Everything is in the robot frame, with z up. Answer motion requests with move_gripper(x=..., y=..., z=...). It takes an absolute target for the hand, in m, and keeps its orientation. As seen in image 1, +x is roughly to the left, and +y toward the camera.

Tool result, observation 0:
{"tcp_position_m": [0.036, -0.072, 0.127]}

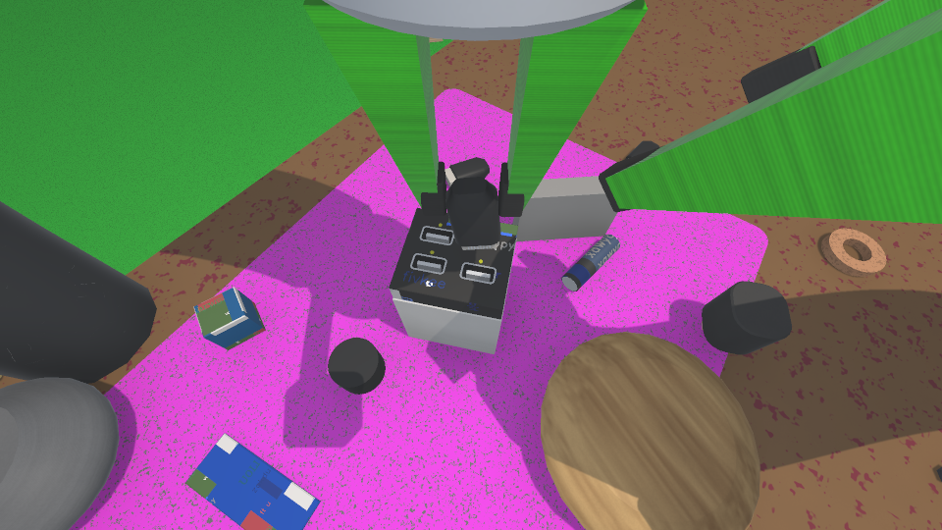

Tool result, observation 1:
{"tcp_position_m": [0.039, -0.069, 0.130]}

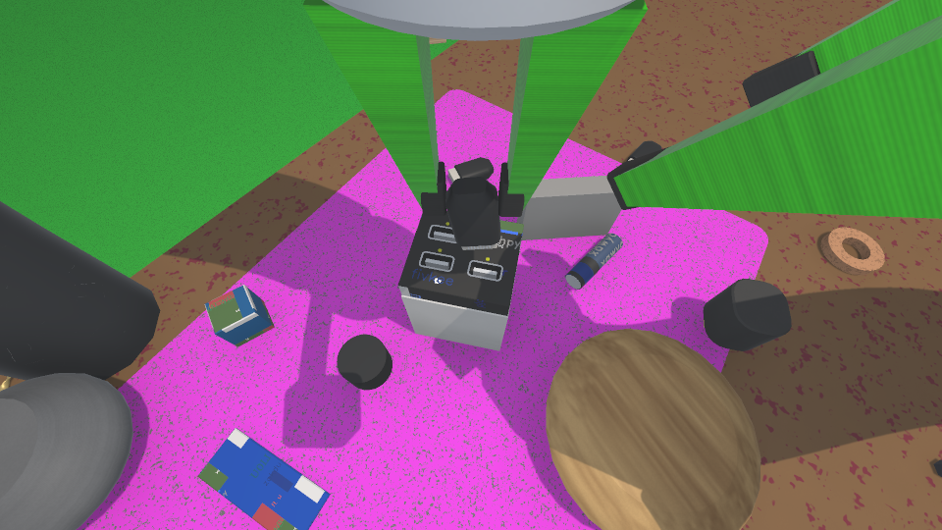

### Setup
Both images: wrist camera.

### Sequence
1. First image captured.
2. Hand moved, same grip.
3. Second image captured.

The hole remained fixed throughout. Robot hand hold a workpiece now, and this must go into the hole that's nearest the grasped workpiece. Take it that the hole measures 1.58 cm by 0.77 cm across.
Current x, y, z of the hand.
[0.039, -0.069, 0.130]

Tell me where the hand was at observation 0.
[0.036, -0.072, 0.127]
